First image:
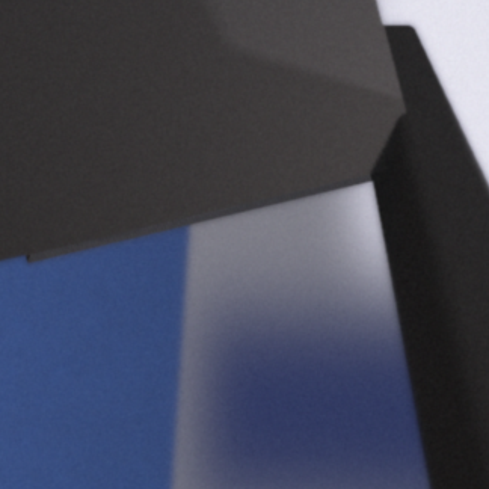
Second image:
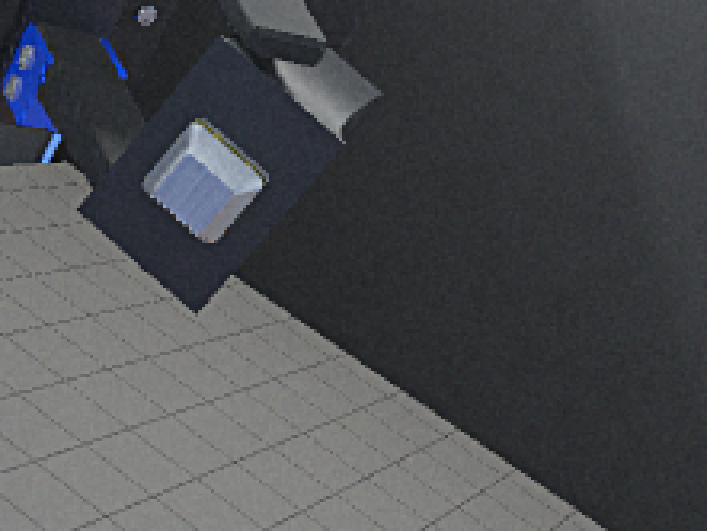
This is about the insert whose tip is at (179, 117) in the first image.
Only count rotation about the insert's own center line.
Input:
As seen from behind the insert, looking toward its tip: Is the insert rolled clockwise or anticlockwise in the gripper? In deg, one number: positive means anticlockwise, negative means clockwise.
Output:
+13.4
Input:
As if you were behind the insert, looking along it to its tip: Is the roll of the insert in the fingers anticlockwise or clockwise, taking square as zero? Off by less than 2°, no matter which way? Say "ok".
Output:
Anticlockwise
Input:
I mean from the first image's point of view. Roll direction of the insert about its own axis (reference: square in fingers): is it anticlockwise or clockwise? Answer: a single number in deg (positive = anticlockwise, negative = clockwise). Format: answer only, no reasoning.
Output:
+13.4
